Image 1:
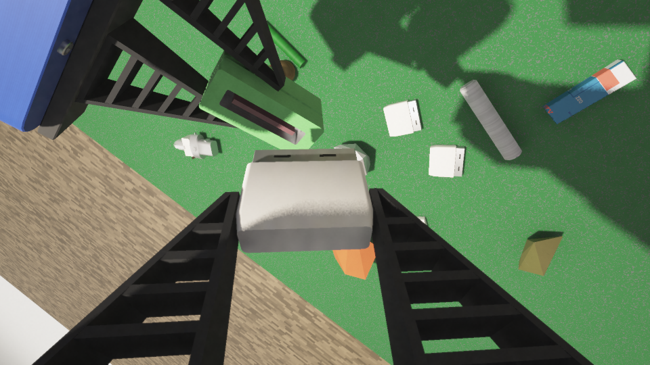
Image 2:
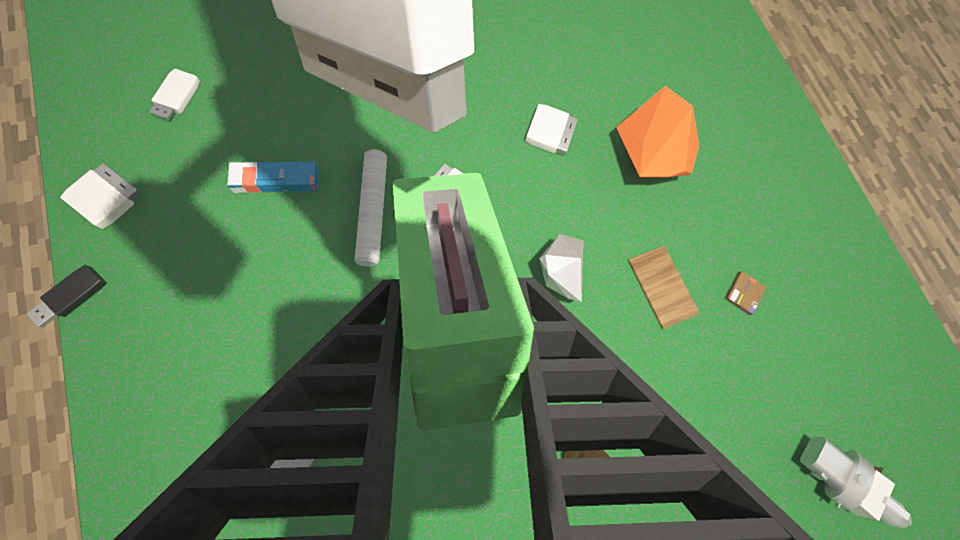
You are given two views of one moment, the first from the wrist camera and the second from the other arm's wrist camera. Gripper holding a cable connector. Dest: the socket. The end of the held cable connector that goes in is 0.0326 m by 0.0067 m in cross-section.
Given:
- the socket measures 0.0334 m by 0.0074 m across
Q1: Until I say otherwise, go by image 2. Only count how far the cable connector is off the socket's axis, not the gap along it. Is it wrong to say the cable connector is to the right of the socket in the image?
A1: Yes
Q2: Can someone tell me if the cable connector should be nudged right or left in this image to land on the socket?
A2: It should be nudged right.
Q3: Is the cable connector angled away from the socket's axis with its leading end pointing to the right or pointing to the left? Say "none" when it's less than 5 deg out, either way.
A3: none
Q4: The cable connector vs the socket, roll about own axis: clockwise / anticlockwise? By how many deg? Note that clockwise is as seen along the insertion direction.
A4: anticlockwise, 37 deg
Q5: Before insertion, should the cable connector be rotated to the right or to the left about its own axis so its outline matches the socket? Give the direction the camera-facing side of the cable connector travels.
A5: left
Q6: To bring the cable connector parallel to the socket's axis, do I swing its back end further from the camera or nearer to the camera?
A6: further
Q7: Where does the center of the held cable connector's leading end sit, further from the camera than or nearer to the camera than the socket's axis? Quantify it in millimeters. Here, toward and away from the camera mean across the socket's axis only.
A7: further, 11.7 mm
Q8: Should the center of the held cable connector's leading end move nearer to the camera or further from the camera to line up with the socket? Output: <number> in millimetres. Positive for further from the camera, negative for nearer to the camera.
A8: -11.7
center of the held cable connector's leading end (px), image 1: (305, 156)
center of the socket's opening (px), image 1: (264, 119)
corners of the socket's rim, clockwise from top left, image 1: (227, 89), (306, 133), (295, 145), (218, 104)
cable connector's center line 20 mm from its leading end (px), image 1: (305, 199)
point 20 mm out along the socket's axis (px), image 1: (260, 154)
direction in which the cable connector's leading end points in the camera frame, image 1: [-0.05, -0.67, 0.74]
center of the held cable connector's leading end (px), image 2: (378, 91)
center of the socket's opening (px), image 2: (450, 241)
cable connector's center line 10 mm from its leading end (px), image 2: (364, 22)
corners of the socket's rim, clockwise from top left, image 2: (421, 191), (458, 188), (490, 309), (440, 315)
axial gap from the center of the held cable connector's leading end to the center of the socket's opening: 21.9 mm
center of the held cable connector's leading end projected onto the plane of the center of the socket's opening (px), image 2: (394, 207)
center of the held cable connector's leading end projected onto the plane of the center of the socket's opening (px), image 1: (304, 118)
